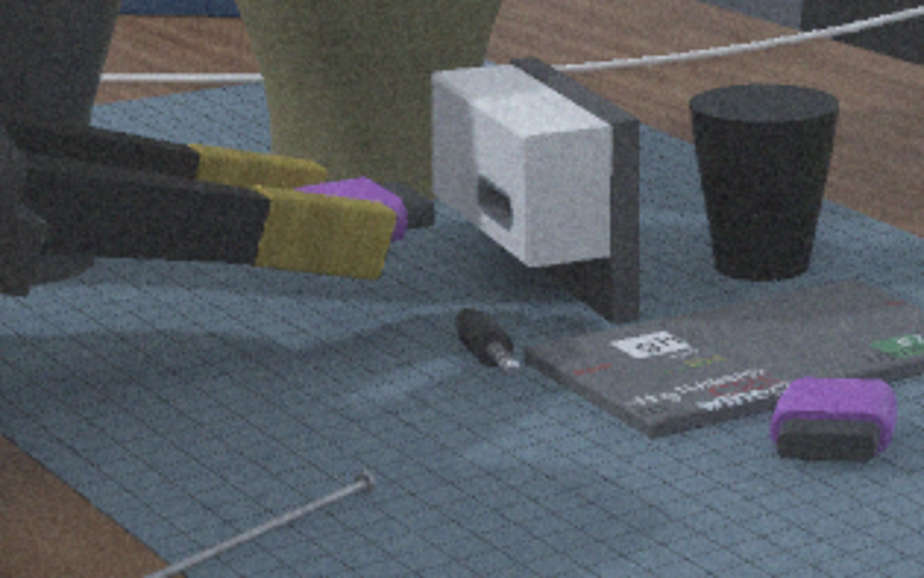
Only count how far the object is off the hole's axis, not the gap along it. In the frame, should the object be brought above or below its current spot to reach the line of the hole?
Below

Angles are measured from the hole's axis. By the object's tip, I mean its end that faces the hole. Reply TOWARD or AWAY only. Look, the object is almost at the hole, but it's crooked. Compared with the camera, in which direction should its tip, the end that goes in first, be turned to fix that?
TOWARD

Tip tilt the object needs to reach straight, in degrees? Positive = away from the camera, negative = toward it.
-6°
